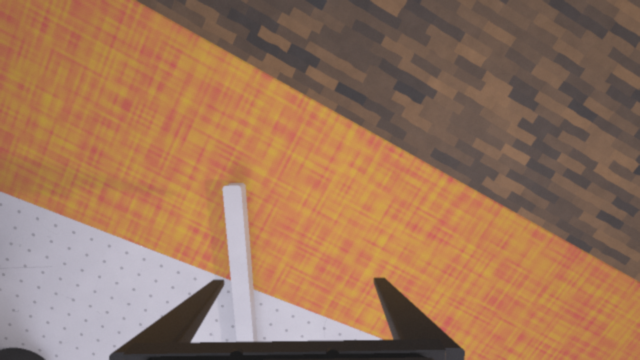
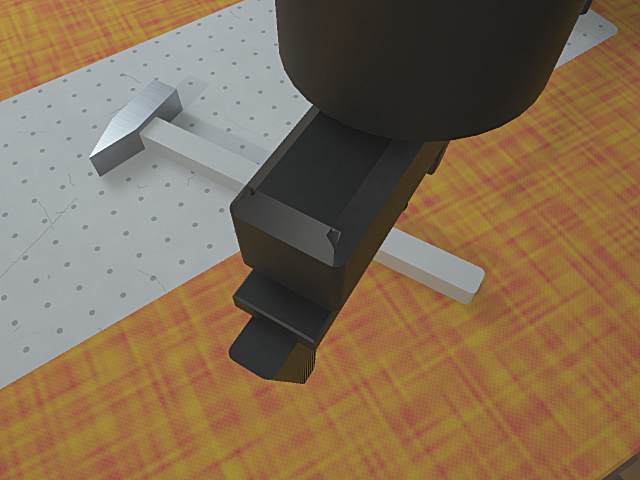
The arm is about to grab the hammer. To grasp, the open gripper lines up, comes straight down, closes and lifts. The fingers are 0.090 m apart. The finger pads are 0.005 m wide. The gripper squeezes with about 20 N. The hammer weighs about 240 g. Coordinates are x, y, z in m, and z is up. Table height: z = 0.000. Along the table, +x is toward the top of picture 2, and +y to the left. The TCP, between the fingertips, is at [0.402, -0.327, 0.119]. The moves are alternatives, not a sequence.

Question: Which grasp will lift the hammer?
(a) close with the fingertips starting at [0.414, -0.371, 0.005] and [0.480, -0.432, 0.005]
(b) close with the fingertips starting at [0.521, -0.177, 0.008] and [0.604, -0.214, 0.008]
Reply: (b)

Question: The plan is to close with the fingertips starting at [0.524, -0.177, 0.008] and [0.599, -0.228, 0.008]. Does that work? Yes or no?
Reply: Yes

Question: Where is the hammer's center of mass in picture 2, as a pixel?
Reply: [165, 134]
